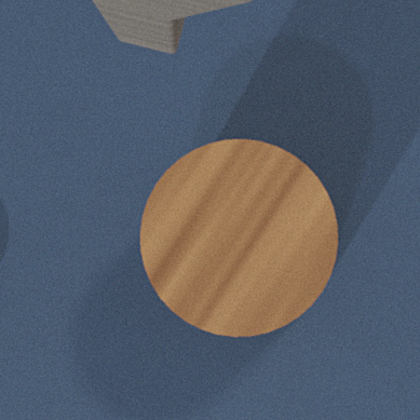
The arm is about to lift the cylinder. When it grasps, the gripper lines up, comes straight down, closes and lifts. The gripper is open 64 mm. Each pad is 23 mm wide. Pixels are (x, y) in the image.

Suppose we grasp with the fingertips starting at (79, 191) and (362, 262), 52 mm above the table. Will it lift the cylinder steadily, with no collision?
No
